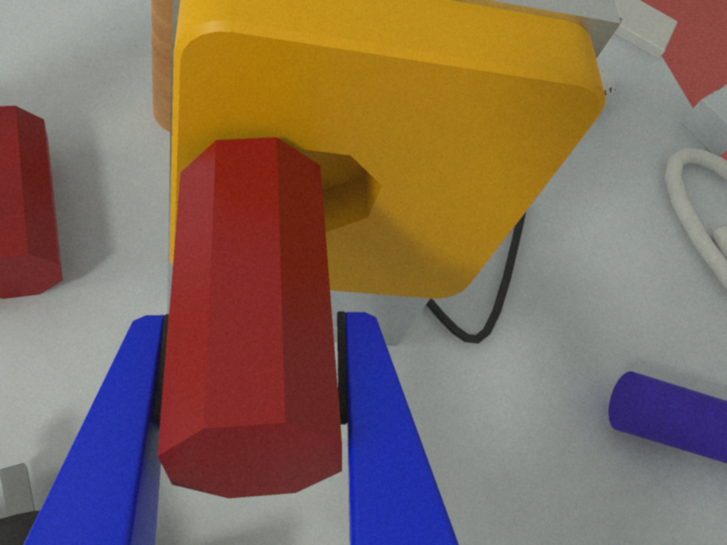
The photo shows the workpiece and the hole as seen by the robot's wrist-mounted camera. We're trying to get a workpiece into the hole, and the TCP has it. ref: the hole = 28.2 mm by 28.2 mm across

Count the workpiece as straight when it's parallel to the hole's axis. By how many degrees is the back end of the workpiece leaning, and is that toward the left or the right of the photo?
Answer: 3°, toward the right.
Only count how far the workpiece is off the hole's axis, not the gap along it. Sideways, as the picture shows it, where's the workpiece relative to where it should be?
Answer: Too far left
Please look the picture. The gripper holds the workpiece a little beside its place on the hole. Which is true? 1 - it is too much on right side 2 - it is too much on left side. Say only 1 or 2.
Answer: 2
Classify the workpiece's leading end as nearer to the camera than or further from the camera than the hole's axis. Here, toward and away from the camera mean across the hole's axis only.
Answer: nearer
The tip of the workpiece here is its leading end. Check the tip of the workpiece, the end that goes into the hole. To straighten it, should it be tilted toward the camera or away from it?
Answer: Toward the camera
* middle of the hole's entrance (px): (306, 194)
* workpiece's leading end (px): (253, 188)
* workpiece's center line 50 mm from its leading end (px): (254, 435)
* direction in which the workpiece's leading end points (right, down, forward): [-0.09, -0.80, 0.60]
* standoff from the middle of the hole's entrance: 3.9 mm
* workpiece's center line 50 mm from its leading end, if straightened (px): (240, 453)
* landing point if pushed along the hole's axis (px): (254, 172)
